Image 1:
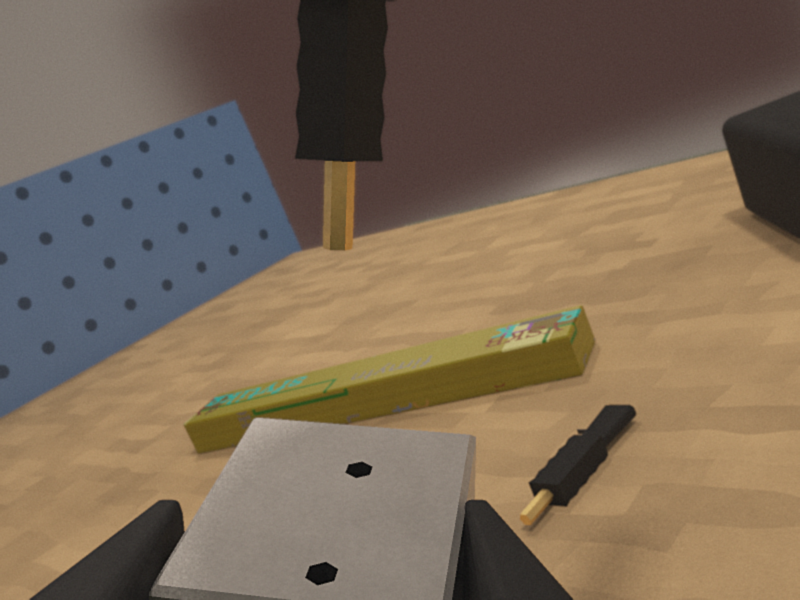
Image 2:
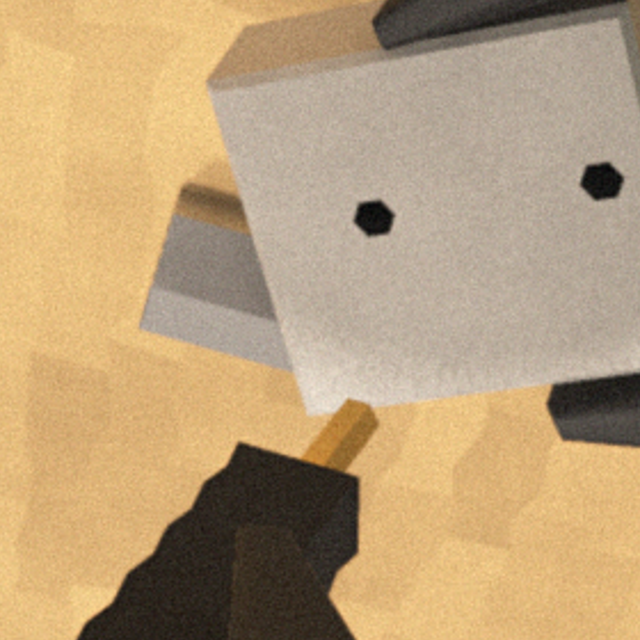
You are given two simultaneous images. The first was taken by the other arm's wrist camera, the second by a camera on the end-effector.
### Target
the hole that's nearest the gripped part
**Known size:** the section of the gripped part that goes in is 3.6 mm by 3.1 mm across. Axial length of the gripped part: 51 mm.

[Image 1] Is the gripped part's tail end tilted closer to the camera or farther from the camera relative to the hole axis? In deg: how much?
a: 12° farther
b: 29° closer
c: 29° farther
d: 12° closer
a

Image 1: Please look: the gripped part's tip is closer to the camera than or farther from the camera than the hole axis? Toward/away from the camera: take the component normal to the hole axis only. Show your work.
Image 1: tip at x=337, y=248, hole at x=359, y=469
Image 2: tip at x=358, y=417, hole at x=374, y=218
Let g be the gap along the axis, d the offset away from image 1's camera, and s the offset to the right in image 1
s ≈ -1.6 mm
In image 1 it looks 26.3 mm out along the axis: 0.82 g + 0.57 d = 26.3
In image 2 it looks 4.7 mm across the axis (right is positive): -0.65 d - 0.76 s = 4.7
Solving: g = 35.8 mm, d = -5.4 mm
Final answer: Closer

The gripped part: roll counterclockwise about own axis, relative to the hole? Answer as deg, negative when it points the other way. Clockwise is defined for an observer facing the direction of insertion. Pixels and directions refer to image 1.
-17

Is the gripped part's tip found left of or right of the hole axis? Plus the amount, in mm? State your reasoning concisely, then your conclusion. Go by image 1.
Tip at x=337, y=248, hole at x=359, y=469
Gap along the axis ≈ 35.9 mm
Pushed straight in, it lands at x=348, y=493
Its miss has a component of 11.1 px left
Scale that way ≈ 7.11 px/mm
Offset = 11.1 / 7.11 = 1.6 mm
Final answer: 1.6 mm left

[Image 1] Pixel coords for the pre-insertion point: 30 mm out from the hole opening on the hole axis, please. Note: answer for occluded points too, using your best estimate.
x=351, y=276

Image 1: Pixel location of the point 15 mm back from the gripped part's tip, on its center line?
x=341, y=122

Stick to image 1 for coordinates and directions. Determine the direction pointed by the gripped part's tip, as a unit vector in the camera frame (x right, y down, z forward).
[-0.04, 0.98, 0.19]

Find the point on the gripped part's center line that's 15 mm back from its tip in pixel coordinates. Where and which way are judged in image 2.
x=270, y=533

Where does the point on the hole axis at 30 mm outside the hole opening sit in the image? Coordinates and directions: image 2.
x=304, y=384

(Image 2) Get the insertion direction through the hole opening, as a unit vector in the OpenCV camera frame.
[0.21, -0.35, 0.91]

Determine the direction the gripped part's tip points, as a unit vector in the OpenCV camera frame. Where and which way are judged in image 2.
[0.42, -0.36, 0.83]

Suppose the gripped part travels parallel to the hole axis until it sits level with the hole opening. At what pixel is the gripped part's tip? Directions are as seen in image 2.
x=432, y=211

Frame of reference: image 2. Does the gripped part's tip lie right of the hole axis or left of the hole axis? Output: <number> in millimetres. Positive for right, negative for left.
4.8

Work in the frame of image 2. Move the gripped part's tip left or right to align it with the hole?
Left

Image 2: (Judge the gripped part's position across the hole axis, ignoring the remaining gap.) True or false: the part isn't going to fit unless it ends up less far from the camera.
False
